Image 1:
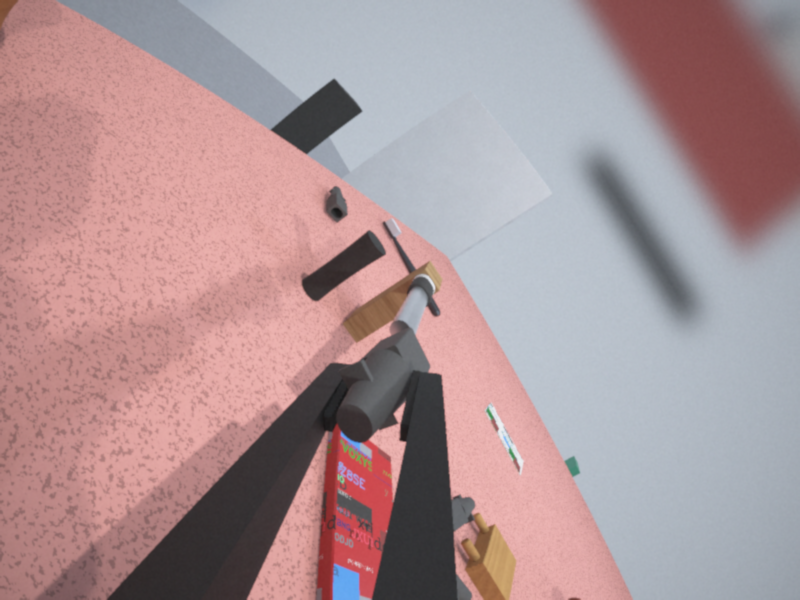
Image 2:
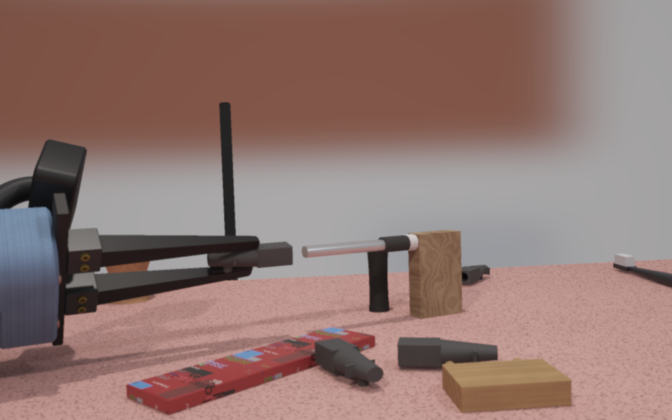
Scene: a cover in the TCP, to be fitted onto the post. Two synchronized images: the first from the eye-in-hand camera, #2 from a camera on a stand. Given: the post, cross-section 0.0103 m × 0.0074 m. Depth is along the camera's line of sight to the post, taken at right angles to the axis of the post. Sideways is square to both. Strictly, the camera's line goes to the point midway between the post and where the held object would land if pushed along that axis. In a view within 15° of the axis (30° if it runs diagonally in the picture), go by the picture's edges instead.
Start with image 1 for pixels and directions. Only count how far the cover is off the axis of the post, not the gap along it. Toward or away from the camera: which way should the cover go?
Toward the camera
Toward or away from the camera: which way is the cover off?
Away from the camera
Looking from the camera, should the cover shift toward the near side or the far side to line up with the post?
Near side
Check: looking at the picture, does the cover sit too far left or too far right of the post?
Too far right
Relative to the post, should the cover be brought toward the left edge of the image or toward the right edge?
It should be brought toward the left edge.
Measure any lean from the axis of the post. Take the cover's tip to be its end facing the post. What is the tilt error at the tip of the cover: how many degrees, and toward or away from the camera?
3° away from the camera
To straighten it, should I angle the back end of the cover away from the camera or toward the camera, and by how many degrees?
Away from the camera, 3 degrees
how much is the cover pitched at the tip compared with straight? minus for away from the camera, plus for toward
-3°
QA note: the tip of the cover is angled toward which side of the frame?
Right
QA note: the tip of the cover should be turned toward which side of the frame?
Left
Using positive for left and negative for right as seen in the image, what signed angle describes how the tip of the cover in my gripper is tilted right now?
-5°
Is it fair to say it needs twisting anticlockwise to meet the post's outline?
Yes
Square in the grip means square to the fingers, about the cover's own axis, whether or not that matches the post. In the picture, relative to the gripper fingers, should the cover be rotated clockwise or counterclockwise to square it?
It should be rotated clockwise.
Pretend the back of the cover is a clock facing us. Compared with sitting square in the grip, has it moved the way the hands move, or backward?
It has moved backward, 31°.
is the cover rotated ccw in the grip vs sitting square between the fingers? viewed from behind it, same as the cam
yes
